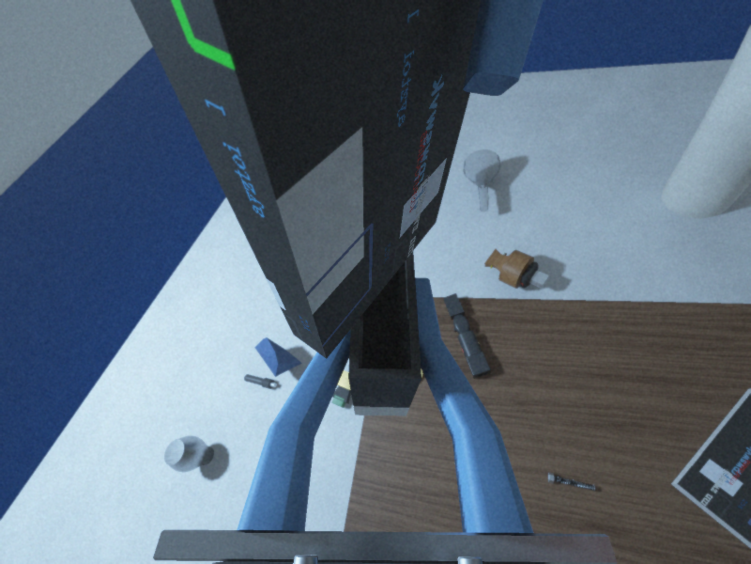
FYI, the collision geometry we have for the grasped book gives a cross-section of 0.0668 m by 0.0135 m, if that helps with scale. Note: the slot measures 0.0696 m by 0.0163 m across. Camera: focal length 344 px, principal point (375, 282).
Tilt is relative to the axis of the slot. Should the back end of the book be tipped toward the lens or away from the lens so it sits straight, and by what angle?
Away from the lens, 2°
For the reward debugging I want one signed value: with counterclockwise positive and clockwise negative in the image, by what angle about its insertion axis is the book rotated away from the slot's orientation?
-35°
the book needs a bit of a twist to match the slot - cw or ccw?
ccw
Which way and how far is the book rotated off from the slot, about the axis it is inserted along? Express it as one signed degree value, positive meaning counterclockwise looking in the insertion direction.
-35°
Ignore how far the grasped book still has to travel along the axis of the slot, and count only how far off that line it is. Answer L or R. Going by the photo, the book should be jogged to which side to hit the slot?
R
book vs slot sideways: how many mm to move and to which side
4.5 mm, right
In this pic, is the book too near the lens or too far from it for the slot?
Too near
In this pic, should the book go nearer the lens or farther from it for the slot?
Farther
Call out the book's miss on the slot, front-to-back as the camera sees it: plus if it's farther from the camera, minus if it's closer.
-1.4 mm
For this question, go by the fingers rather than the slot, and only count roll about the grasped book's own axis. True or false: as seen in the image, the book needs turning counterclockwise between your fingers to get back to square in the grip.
True
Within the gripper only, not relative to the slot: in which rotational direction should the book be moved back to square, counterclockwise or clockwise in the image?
Counterclockwise
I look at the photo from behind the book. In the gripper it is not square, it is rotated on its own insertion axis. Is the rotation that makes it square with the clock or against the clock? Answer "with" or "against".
against
